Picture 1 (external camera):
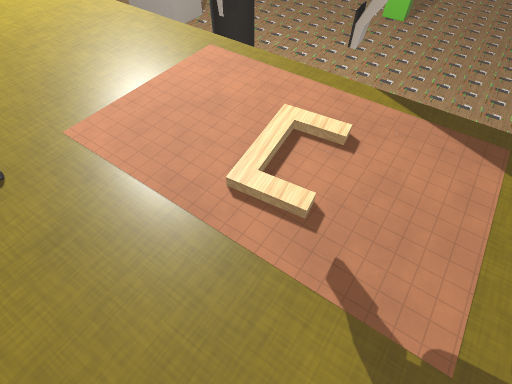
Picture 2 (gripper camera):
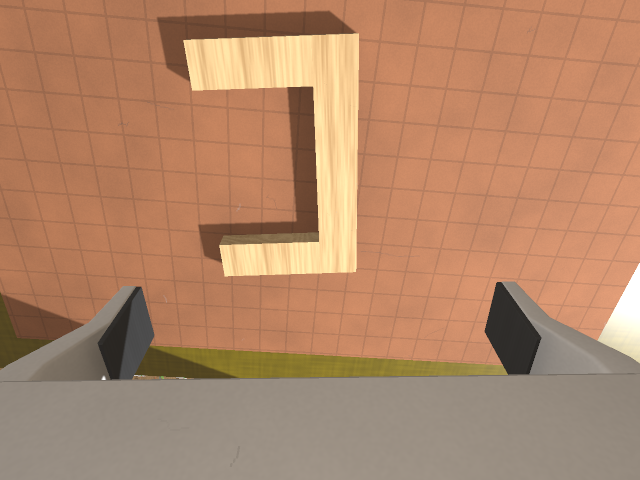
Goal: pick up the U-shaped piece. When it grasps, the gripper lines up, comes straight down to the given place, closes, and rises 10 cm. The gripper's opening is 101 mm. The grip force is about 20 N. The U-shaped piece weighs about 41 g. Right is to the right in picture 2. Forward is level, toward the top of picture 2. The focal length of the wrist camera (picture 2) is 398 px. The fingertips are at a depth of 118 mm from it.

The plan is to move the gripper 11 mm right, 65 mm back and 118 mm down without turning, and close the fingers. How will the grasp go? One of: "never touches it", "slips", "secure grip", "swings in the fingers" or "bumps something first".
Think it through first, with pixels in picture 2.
Open fingertips: (256, 275) and (415, 273)
Their height above the table: 8 mm
Way in: a finger hits the U-shaped piece at (254, 274).
Answer: bumps something first

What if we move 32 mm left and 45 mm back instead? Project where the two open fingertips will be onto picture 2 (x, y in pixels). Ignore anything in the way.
(82, 414) and (371, 411)

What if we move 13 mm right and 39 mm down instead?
(221, 246) and (485, 243)

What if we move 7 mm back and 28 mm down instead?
(181, 278) and (456, 275)

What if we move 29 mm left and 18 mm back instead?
(70, 357) and (388, 353)

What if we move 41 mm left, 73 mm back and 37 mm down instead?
(122, 387) and (339, 384)

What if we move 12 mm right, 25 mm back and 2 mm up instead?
(198, 376) and (511, 372)

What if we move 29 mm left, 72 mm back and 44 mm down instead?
(152, 371) and (362, 369)

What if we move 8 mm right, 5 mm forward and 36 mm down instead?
(203, 239) and (475, 236)
